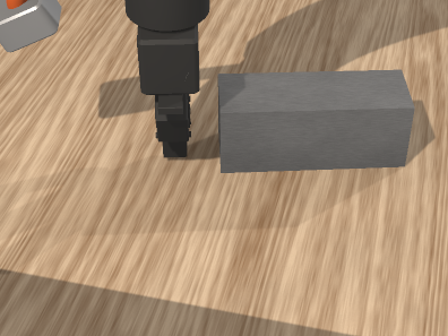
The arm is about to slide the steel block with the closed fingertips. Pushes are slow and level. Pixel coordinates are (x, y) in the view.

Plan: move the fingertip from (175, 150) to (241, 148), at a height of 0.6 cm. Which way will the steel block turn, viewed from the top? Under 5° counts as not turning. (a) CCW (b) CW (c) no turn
c
